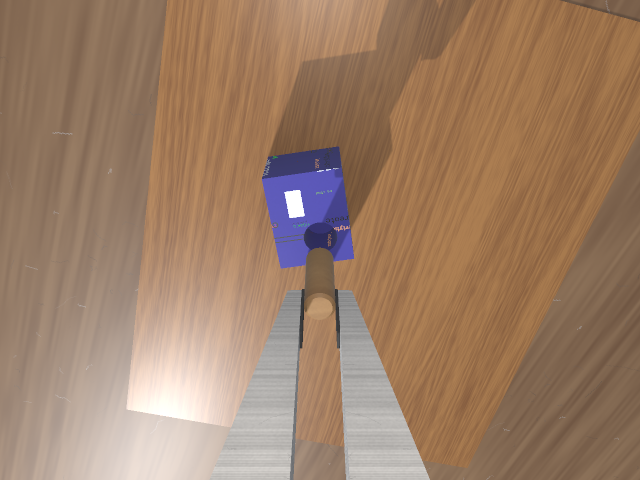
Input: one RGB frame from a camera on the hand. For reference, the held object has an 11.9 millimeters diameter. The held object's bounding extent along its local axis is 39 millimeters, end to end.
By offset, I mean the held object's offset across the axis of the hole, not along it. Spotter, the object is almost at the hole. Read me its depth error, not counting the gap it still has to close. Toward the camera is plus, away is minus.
-10.0 mm

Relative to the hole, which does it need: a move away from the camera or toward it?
toward

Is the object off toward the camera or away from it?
away
